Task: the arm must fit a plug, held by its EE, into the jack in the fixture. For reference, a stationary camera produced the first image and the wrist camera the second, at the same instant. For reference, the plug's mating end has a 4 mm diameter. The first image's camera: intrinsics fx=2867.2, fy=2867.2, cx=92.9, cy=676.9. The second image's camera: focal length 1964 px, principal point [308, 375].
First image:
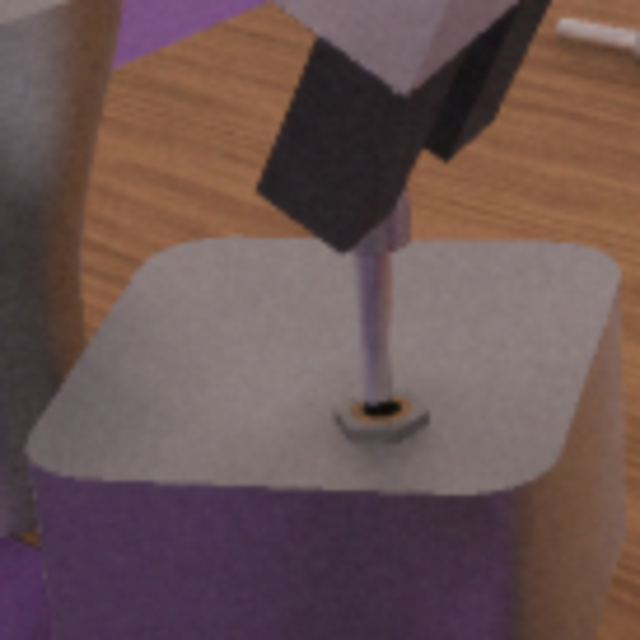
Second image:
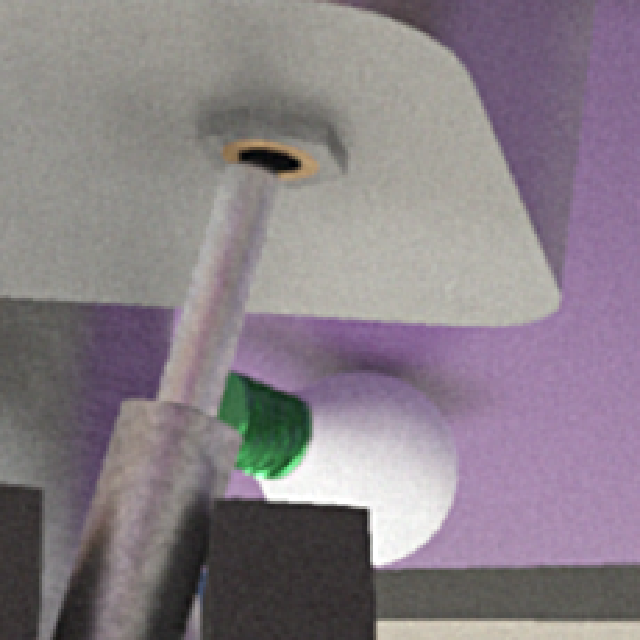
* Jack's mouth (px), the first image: [381, 409]
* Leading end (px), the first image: [375, 401]
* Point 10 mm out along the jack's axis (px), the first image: [375, 326]
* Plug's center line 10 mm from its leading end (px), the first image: [373, 314]
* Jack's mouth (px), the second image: [269, 159]
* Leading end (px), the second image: [256, 168]
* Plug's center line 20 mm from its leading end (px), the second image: [173, 450]
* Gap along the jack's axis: 0.3 mm
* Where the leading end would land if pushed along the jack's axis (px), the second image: [257, 164]
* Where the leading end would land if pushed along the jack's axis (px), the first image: [375, 404]

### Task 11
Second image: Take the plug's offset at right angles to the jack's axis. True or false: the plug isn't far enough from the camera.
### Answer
False

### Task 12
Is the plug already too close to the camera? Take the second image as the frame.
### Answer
No

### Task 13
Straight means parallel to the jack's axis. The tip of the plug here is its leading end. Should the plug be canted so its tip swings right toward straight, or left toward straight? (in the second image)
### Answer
Left
